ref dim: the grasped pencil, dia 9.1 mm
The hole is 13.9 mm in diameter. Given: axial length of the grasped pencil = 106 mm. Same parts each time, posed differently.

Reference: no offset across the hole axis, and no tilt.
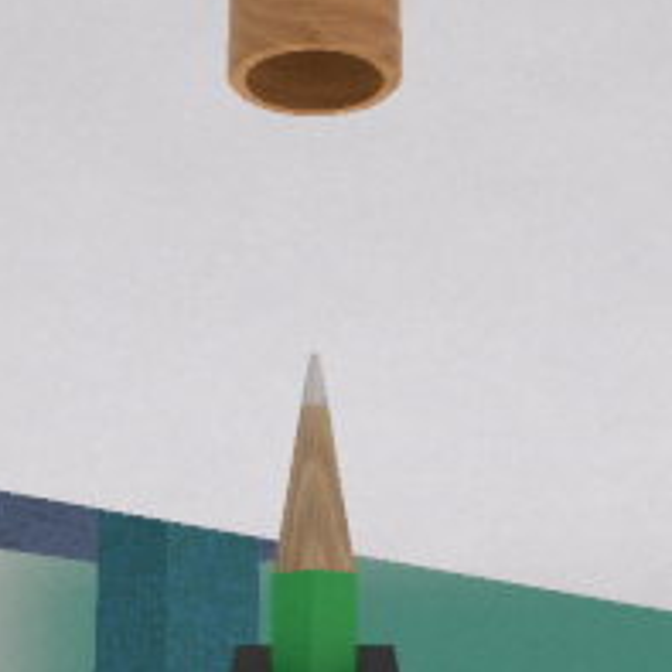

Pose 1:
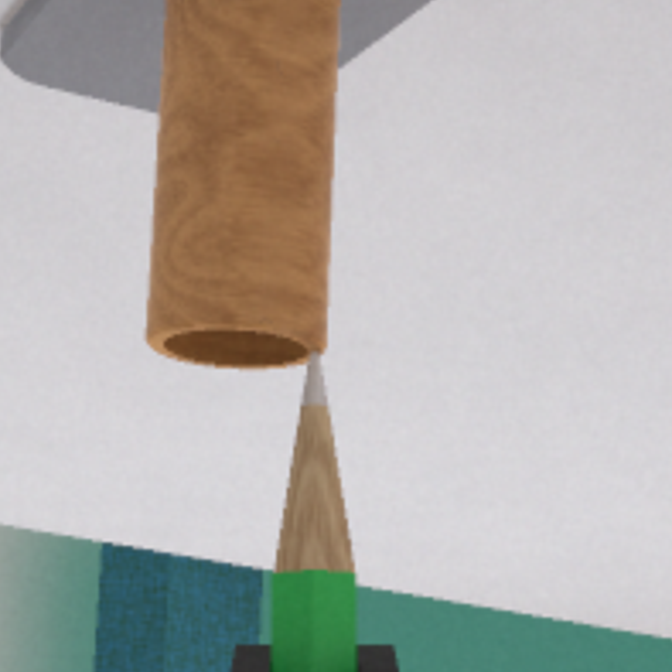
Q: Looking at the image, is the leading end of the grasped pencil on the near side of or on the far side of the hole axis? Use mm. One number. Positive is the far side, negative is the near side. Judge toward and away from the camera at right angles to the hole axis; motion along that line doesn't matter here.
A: 0
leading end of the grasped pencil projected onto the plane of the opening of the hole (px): (314, 351)
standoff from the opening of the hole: 0 mm

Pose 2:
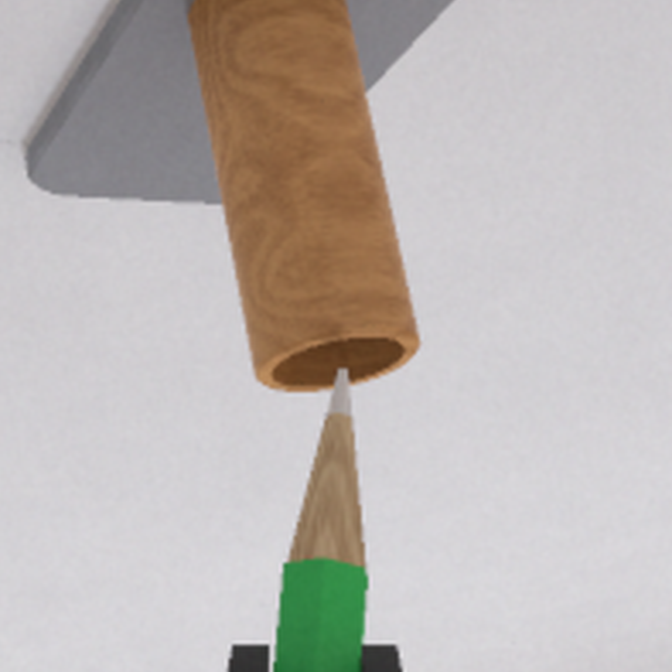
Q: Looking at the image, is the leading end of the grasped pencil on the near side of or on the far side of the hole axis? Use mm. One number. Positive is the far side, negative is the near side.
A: -4
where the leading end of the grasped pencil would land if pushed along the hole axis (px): (339, 350)
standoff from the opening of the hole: 2 mm

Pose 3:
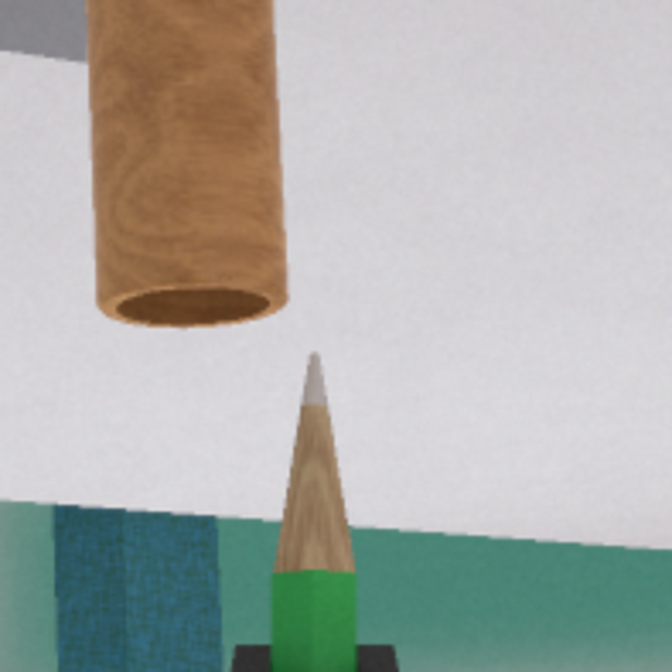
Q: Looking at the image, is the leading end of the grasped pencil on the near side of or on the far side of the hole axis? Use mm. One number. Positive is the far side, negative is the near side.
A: +9
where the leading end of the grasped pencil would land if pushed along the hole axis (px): (312, 323)
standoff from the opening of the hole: 3 mm

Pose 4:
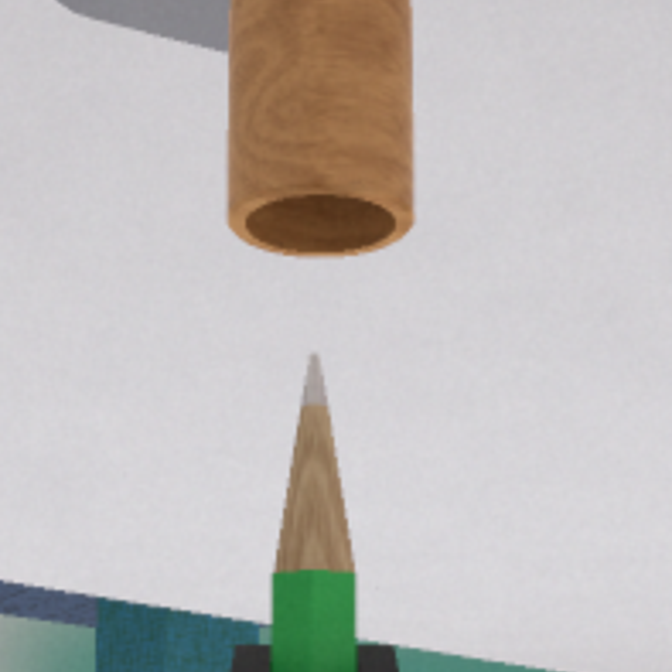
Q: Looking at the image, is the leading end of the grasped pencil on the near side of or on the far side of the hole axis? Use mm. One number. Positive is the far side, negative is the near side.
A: +9
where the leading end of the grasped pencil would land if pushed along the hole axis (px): (314, 259)
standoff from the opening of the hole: 10 mm

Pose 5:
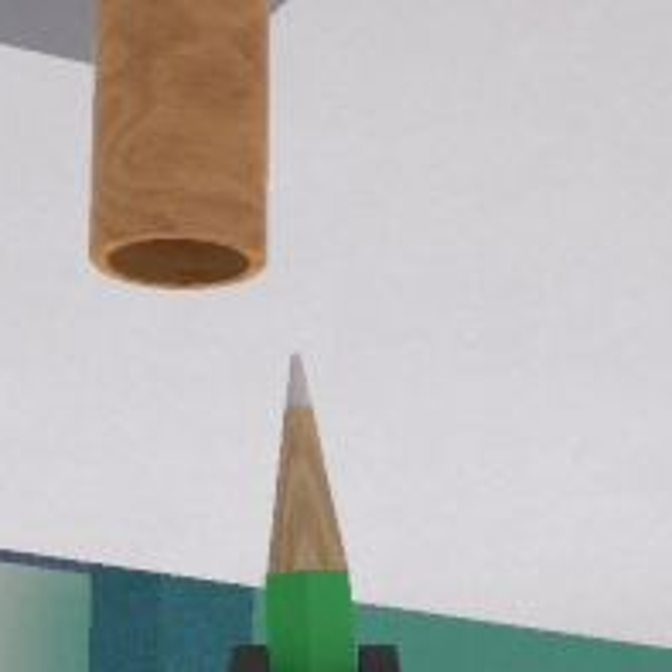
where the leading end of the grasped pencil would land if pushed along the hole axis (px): (295, 263)
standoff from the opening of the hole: 9 mm

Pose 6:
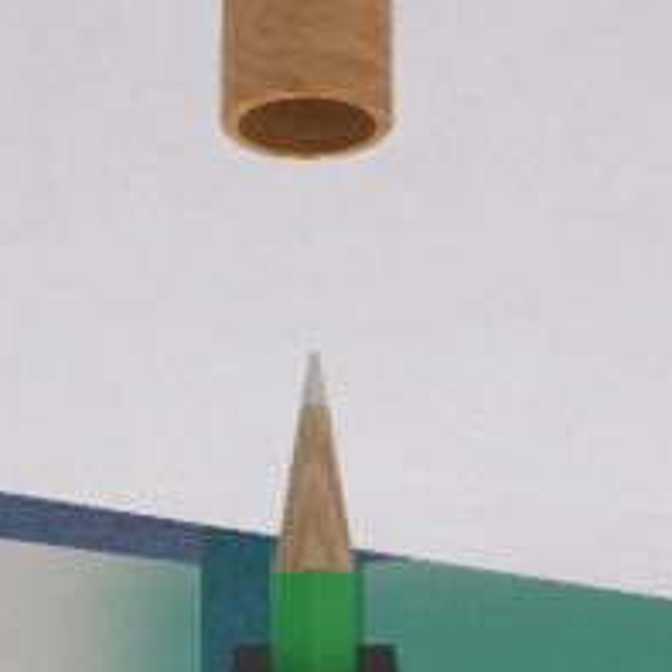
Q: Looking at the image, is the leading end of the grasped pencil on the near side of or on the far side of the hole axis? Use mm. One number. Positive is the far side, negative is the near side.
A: -1
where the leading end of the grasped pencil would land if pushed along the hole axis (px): (314, 121)
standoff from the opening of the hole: 24 mm

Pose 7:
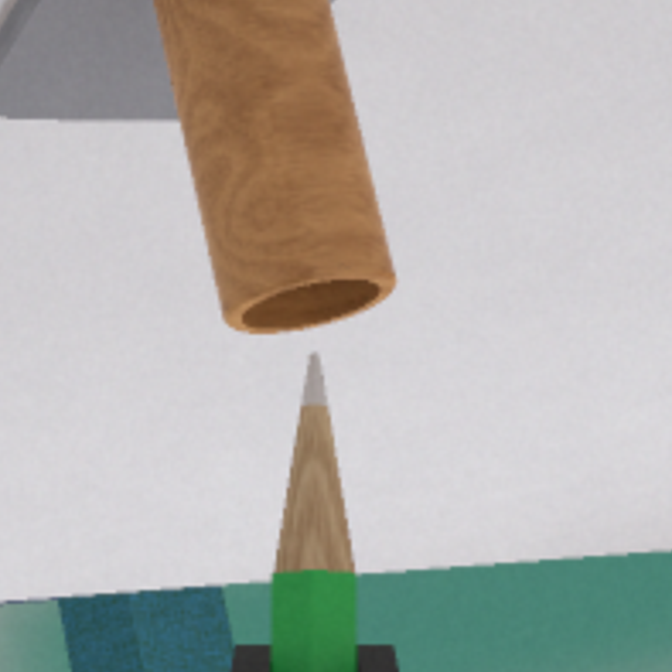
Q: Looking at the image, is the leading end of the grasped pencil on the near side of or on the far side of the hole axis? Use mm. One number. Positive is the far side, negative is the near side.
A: -2
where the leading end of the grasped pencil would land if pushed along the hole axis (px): (302, 302)
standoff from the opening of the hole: 5 mm
